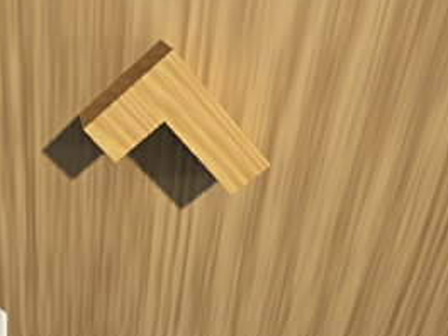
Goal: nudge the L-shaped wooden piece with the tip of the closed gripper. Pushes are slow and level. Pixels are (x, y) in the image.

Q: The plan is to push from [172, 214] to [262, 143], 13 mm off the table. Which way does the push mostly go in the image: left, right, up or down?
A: right

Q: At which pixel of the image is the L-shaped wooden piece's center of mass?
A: [175, 118]

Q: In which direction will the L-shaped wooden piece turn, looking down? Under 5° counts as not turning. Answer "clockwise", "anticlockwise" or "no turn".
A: anticlockwise
